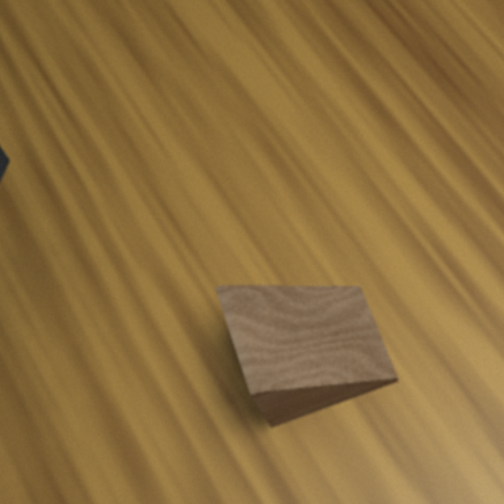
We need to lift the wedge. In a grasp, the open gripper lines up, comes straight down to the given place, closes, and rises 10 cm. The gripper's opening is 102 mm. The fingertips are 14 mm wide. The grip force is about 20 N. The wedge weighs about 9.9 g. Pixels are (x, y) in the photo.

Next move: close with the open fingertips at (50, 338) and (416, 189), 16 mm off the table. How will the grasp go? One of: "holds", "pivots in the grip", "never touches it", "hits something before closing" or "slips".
never touches it
